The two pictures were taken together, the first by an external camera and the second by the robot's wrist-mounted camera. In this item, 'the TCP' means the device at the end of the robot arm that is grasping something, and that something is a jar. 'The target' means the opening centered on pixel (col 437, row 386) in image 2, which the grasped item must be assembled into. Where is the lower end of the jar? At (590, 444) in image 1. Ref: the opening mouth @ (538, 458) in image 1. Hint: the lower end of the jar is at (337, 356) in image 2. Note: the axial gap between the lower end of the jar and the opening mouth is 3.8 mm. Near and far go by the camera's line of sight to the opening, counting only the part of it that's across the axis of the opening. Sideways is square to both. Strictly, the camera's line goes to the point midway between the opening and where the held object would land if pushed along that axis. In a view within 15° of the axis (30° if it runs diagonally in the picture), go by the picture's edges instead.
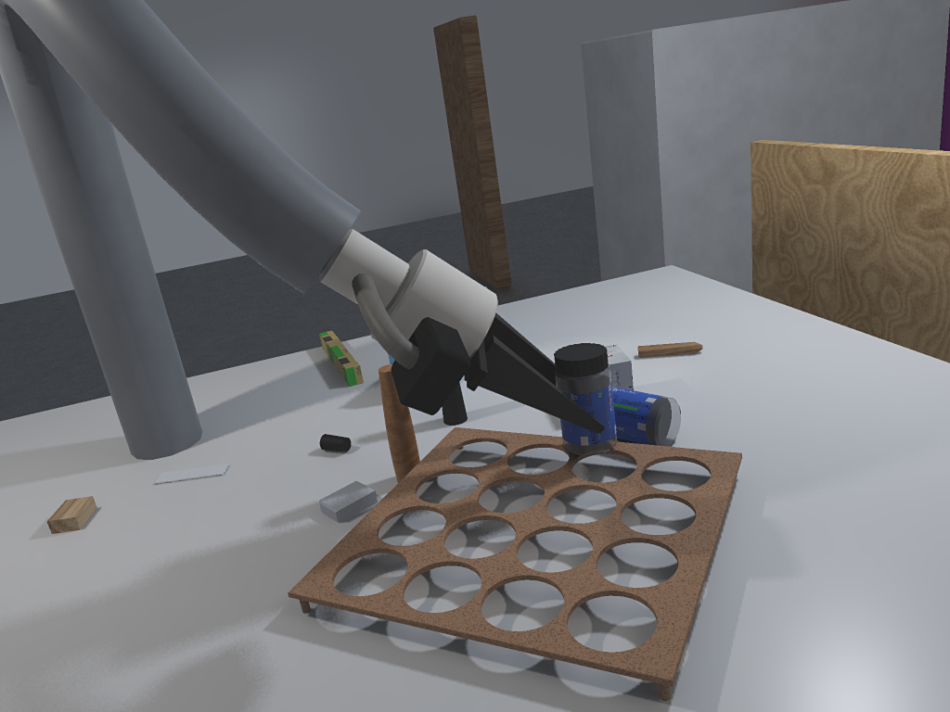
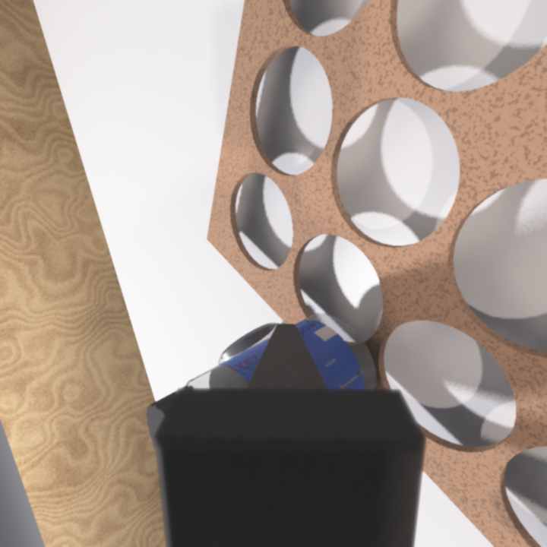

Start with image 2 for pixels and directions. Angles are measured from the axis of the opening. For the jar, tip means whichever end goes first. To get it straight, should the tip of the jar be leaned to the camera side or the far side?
Lean it 2° to the far side.

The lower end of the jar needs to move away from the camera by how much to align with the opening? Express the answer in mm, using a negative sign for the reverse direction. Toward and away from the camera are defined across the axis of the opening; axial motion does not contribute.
-28.0

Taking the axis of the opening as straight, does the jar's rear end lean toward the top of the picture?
No

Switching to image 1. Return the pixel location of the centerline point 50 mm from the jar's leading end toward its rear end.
(583, 381)

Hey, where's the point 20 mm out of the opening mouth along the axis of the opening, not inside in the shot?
(535, 434)

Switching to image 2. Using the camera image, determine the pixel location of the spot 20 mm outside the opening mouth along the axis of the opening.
(405, 415)

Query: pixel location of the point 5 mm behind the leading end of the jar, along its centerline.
(329, 362)

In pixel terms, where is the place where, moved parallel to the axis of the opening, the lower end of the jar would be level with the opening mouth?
(343, 353)

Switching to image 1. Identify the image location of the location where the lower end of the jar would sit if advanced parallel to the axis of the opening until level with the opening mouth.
(590, 449)

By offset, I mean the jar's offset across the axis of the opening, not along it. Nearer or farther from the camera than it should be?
farther

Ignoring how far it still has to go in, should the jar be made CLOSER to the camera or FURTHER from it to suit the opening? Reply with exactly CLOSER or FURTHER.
CLOSER
